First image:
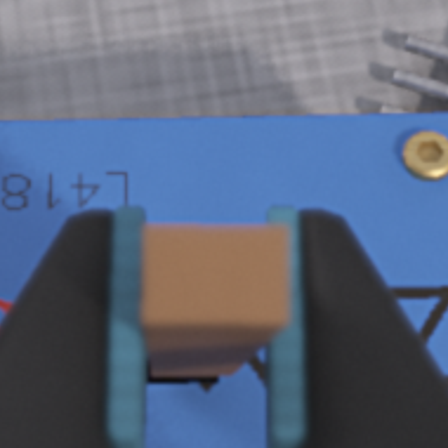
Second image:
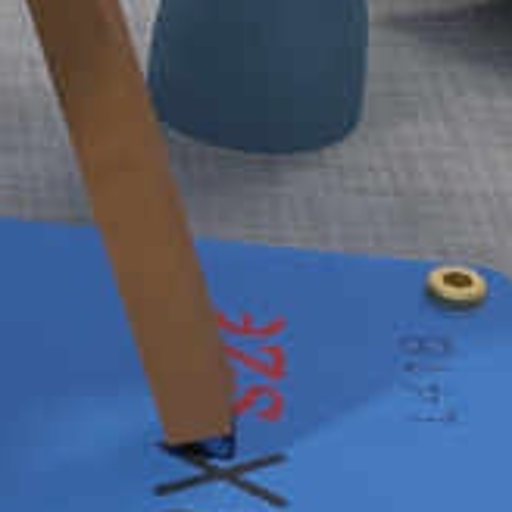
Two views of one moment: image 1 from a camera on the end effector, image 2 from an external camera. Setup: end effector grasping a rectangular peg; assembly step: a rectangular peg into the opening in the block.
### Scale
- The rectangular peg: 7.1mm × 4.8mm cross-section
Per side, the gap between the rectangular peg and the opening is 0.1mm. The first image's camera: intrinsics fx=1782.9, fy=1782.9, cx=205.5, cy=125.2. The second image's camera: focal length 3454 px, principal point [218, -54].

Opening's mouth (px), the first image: [177, 357]
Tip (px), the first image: [192, 348]
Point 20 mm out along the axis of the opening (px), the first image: [174, 258]
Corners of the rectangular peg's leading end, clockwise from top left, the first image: [152, 320], [232, 321], [232, 375], [151, 375]
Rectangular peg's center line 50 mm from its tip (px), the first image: [205, 307]
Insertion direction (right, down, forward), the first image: [0.00, 0.51, 0.86]
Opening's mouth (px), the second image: [201, 430]
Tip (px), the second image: [202, 411]
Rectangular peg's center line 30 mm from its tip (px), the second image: [93, 62]
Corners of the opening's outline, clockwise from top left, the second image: [169, 400], [236, 406], [234, 461], [166, 454]
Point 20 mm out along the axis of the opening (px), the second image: [230, 196]
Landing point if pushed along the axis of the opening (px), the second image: [198, 439]
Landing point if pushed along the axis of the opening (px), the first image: [192, 359]
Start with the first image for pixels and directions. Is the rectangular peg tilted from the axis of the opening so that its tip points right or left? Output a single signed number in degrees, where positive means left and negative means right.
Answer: 1
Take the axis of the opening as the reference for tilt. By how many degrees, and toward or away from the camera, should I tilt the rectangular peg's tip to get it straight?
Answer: 21 degrees, toward the camera.
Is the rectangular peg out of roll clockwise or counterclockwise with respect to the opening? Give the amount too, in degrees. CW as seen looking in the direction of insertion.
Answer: Clockwise, 1°
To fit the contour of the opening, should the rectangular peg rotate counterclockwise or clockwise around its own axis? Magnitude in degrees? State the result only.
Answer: Counterclockwise, 1°
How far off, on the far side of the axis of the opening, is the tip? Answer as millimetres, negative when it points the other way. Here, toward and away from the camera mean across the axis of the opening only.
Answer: -0.2
